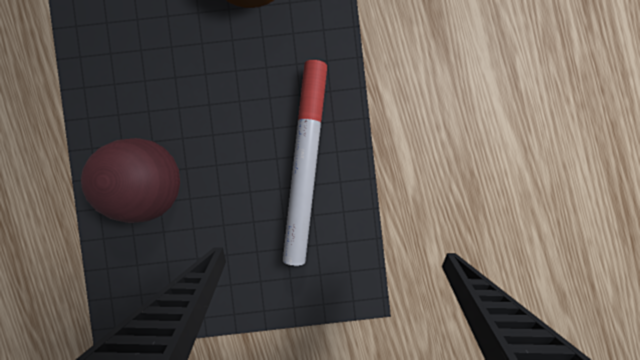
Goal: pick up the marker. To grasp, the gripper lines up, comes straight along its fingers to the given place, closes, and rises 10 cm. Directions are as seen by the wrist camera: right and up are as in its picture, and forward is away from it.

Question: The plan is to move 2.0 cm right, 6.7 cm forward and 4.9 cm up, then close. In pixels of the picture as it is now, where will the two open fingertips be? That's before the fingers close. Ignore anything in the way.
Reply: (287, 158) and (425, 162)

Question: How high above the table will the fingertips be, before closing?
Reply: 0.7 cm

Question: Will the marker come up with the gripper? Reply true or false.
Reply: true
